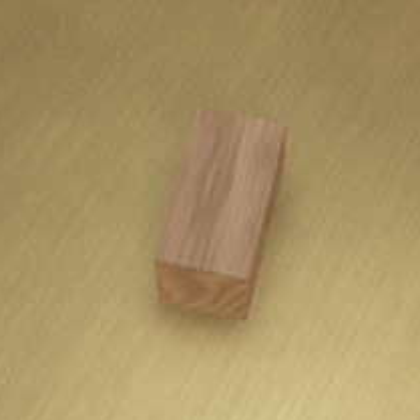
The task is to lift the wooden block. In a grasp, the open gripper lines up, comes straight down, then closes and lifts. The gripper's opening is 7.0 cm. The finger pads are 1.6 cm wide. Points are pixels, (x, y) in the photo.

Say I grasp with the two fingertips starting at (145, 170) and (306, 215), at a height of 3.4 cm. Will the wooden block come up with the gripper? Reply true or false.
true
